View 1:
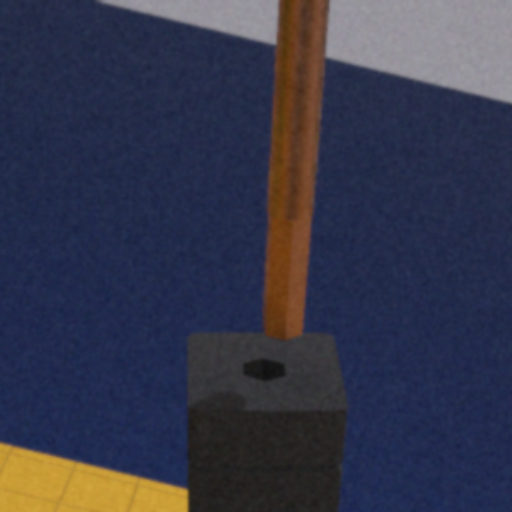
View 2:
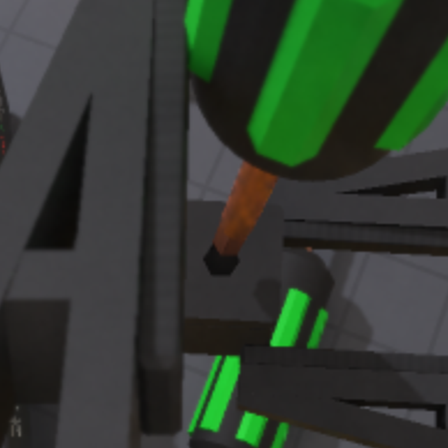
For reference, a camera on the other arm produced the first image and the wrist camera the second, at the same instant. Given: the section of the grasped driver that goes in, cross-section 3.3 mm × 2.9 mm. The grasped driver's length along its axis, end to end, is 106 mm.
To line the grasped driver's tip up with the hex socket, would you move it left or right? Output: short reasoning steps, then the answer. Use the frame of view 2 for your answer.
Tip at x=228, y=241, hex socket at x=221, y=259
Gap along the axis ≈ 3.6 mm
Pushed straight in, it lands at x=227, y=248
Its miss has a component of 6.1 px right
Scale that way ≈ 9.59 px/mm
Offset = 6.1 / 9.59 = 0.6 mm
Final answer: left

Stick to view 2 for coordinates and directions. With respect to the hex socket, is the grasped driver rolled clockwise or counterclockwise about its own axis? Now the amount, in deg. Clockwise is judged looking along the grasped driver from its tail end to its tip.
counterclockwise, 5°

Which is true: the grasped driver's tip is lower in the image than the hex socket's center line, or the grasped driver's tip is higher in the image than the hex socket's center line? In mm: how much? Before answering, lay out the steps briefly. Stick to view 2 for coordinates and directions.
Tip at x=228, y=241, hex socket at x=221, y=259
Gap along the axis ≈ 3.6 mm
Pushed straight in, it lands at x=227, y=248
Its miss has a component of 11.4 px toward the top of the picture
Scale that way ≈ 9.67 px/mm
Offset = 11.4 / 9.67 = 1.2 mm
Final answer: higher, 1.2 mm

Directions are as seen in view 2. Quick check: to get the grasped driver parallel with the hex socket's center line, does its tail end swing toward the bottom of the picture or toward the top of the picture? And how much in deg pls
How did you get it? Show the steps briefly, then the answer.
Tip at x=228, y=241
50 mm back along its center line: x=285, y=114
If it were straight, that would be at x=242, y=118
The difference has a component of 4.9 px toward the top of the picture
At about 13.05 px/mm, that's 4.9 / 13.05 = 0.4 mm
Its tail end leans asin(0.4 / 50) = 0° that way
Final answer: 0°

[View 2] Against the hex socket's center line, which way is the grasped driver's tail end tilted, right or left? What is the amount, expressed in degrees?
right, 4°

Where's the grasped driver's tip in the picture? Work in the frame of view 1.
x=281, y=331

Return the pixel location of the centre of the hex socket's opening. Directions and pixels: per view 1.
x=264, y=369

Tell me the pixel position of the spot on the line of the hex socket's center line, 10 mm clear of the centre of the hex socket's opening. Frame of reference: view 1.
x=269, y=251

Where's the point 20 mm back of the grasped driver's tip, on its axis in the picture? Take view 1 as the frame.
x=299, y=72

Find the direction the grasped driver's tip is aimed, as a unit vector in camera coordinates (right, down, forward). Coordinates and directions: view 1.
[-0.01, 0.78, 0.63]

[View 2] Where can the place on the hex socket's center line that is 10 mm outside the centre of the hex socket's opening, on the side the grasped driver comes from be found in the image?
x=223, y=241

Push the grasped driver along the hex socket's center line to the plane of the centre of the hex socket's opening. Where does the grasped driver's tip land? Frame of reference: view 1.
x=279, y=373

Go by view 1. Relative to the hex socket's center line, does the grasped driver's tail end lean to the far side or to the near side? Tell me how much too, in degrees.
near side, 4°

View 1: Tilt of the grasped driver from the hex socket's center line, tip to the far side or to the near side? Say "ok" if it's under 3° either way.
far side

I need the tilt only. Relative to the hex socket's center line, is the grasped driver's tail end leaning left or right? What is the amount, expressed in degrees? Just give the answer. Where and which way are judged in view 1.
right, 1°
